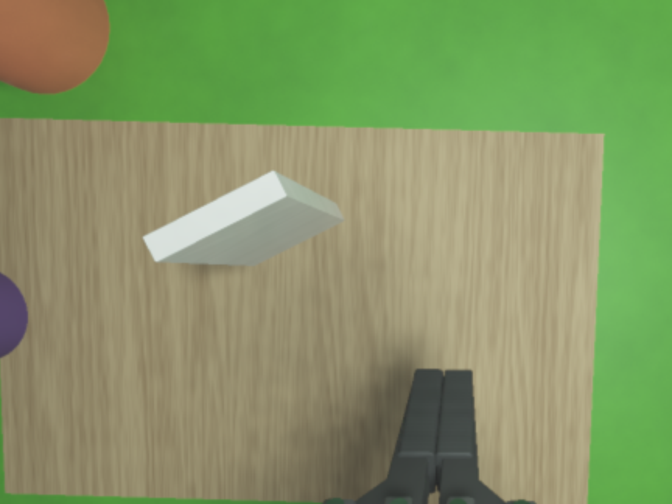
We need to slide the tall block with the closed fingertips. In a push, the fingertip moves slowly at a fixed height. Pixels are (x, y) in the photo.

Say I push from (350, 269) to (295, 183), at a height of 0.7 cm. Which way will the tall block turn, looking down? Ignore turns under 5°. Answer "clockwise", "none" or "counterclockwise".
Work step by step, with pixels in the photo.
In the photo, it goes mostly up.
The center of mass is at (262, 227). Projected to the push's height, it's at (291, 233).
The push's line passes right of the center of mass.
Pushing up, right of the center of mass, turns it counterclockwise.
Answer: counterclockwise
